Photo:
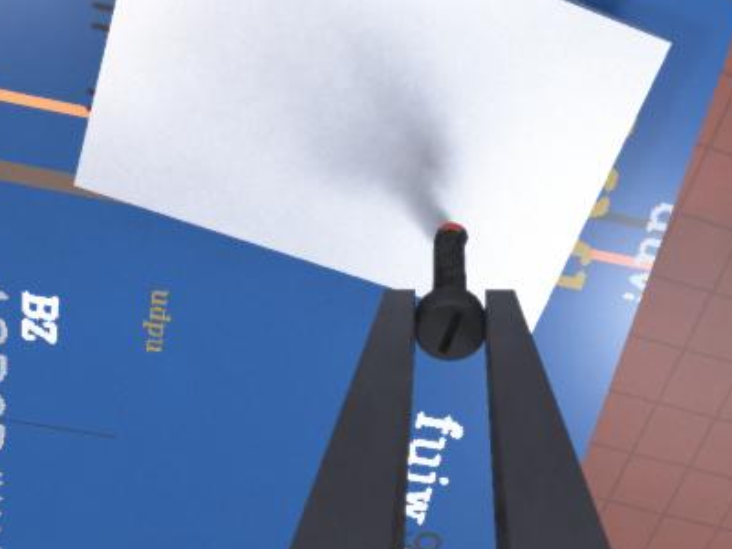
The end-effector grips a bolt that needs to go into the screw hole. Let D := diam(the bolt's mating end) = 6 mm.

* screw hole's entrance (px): (451, 237)
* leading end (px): (448, 242)
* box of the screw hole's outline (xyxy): [435, 222, 468, 252]
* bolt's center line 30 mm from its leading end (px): (450, 327)
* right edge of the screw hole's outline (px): (468, 236)
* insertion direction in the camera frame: [-0.04, -0.41, 0.91]
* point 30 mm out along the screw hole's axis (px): (458, 316)
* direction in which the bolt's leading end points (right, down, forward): [-0.01, -0.44, 0.90]
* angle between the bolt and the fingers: 1°
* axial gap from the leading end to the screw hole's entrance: 0.3 mm
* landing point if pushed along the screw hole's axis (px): (448, 241)
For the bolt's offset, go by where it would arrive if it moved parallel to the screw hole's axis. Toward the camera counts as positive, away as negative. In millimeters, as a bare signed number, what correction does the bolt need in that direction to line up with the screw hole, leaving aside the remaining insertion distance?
0.8
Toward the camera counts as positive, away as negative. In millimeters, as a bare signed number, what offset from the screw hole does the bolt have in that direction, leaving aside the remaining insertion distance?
-0.8
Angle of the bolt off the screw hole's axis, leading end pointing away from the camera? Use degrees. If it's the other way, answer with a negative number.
-2
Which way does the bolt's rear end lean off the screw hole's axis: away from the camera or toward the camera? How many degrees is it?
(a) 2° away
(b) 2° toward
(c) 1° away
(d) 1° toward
a
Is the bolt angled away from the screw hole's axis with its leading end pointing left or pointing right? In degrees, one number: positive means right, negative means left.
+2
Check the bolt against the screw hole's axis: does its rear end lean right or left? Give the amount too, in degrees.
left, 2°
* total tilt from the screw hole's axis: 2°
